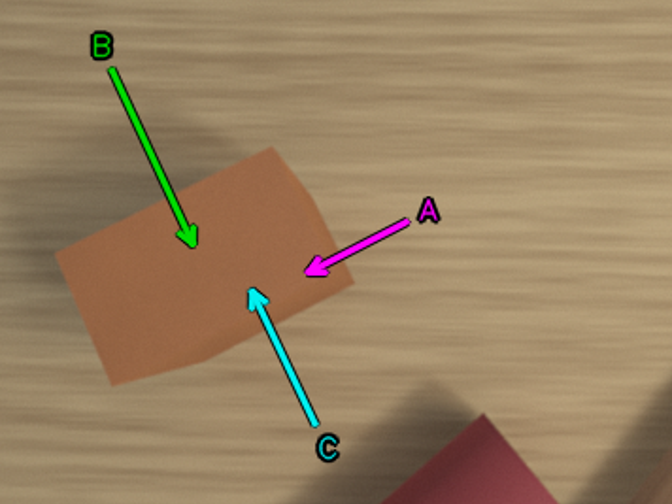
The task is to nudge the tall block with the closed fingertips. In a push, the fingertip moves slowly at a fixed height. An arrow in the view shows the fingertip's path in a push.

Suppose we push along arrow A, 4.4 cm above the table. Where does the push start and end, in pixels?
From [406, 222] to [308, 272]

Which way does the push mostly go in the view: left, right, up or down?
left

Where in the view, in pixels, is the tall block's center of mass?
[232, 271]

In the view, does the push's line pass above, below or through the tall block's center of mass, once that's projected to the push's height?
Below it

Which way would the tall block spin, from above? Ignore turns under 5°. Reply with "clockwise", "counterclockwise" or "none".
clockwise
